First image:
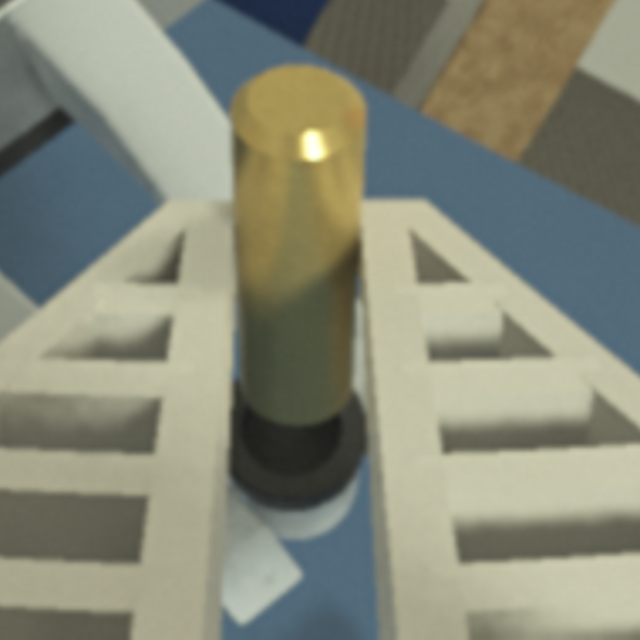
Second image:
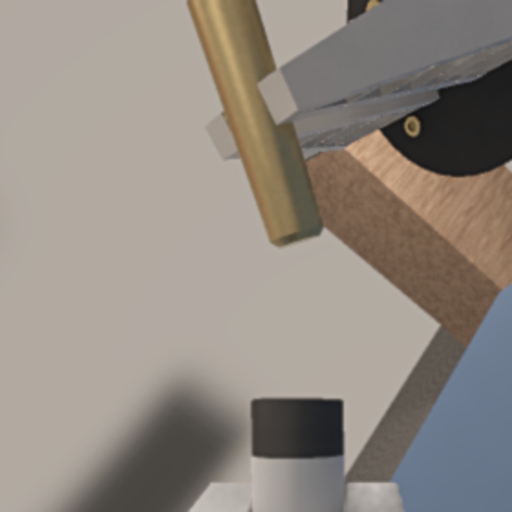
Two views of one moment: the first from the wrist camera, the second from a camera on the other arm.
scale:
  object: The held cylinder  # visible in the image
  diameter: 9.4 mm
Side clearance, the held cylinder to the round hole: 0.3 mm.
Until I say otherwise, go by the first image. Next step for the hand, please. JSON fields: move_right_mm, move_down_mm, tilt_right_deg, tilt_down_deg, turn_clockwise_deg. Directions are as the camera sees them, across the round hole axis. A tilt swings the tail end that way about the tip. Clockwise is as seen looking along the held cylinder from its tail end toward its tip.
{"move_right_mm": -0.7, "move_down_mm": -1.2, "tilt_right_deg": 0, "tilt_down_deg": 25, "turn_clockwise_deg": 0}
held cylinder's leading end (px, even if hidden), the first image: [297, 388]
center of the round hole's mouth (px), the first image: [291, 427]
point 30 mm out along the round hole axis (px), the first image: [288, 362]
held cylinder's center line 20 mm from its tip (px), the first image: [297, 229]
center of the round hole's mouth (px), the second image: [298, 399]
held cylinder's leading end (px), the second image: [299, 242]
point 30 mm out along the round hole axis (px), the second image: [296, 211]
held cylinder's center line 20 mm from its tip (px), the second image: [253, 100]
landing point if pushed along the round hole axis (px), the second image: [301, 399]
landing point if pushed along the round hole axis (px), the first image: [298, 439]
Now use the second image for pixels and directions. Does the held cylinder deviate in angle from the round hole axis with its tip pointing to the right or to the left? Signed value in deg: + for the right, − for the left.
19
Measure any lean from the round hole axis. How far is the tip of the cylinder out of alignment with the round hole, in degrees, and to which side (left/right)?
19 degrees, right
